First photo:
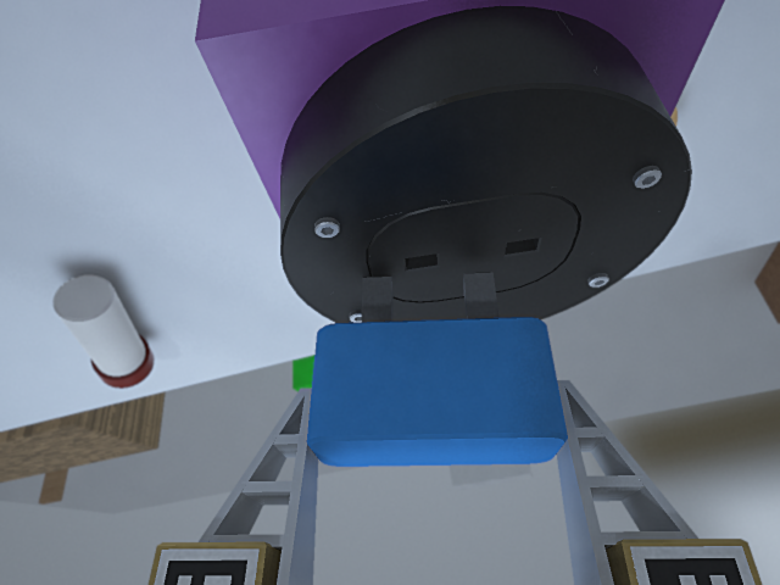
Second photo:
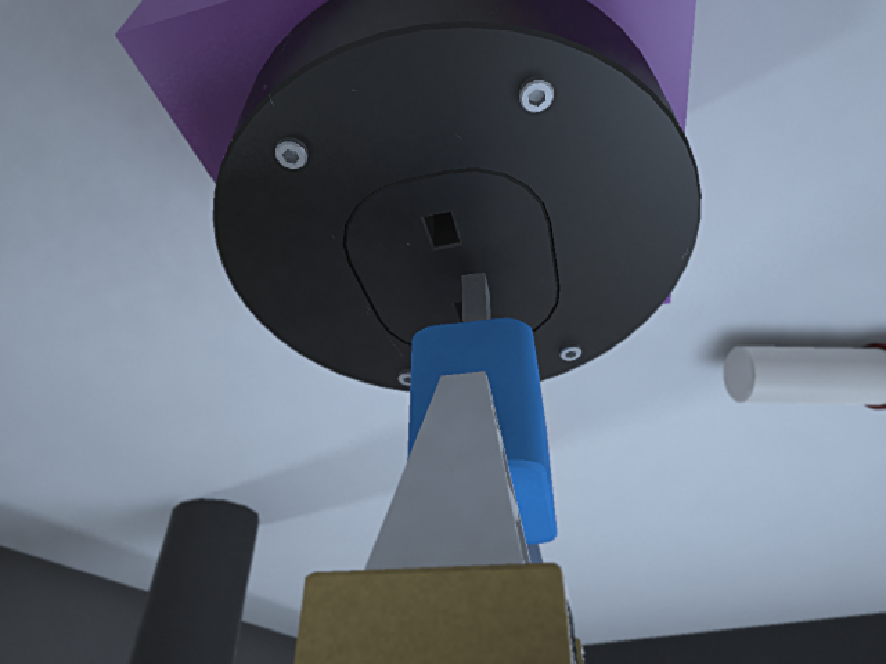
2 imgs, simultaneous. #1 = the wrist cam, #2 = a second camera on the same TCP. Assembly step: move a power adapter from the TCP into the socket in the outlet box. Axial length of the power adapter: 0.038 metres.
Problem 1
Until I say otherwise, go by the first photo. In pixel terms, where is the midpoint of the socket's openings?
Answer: [471, 255]
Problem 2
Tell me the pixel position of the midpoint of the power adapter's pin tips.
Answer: [427, 278]
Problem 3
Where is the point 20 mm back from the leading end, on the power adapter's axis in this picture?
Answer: [431, 361]
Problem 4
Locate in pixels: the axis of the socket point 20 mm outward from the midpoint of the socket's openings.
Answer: [491, 338]
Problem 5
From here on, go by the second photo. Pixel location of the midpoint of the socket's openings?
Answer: [456, 275]
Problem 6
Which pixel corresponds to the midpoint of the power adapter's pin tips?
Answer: [484, 316]
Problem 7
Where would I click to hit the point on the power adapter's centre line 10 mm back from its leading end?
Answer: [486, 360]
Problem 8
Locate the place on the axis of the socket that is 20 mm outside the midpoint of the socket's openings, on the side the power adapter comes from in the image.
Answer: [460, 362]
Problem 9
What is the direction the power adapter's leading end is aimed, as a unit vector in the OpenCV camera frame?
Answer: [0.00, -0.84, 0.54]
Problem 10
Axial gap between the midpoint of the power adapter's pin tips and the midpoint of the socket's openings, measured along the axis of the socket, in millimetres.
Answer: 2.1 mm
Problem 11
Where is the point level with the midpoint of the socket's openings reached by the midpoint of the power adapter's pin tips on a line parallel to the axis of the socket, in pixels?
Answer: [484, 308]
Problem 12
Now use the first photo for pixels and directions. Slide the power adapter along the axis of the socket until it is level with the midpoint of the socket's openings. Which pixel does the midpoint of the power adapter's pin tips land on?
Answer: [426, 270]
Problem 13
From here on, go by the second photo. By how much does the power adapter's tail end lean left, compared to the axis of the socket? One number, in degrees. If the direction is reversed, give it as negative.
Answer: +2
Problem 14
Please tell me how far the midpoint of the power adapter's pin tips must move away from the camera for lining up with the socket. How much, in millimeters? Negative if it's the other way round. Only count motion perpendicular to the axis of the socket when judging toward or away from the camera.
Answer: -9.5
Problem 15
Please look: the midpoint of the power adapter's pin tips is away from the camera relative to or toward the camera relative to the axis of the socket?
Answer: Away
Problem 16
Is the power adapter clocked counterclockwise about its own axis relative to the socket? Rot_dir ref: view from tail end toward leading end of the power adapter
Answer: No
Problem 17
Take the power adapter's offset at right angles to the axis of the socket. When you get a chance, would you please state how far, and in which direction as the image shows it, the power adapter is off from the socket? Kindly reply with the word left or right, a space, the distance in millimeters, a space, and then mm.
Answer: right 4.8 mm
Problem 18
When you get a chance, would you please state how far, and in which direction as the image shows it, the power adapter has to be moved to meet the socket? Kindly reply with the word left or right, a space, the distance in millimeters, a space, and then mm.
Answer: left 4.8 mm
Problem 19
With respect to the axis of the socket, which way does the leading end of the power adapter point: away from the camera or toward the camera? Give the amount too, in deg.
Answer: Toward, 7 degrees
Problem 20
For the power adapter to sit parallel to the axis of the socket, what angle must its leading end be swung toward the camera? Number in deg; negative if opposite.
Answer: -7
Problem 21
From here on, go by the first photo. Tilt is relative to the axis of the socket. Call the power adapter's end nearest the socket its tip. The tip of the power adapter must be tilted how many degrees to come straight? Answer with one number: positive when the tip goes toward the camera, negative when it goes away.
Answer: +3°
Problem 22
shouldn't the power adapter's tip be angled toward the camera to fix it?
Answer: yes
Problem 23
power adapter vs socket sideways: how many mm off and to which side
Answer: 10.5 mm, left
